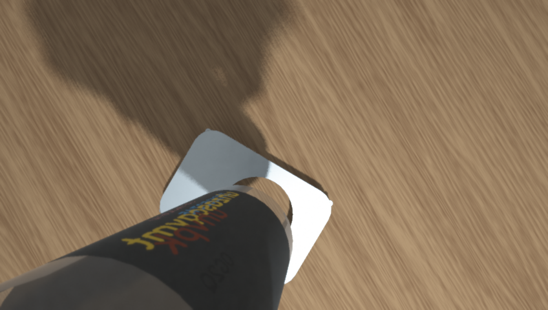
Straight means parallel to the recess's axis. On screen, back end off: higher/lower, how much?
Lower, 2°
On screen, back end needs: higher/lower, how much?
Higher, 2°
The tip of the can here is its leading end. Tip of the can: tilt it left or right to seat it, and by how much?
Left by 9°
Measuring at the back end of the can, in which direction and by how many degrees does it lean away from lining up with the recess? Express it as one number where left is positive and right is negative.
+9°
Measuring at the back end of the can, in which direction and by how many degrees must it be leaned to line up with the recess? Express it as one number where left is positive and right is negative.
-9°
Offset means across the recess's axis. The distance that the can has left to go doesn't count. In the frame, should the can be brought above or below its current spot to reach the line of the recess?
Below
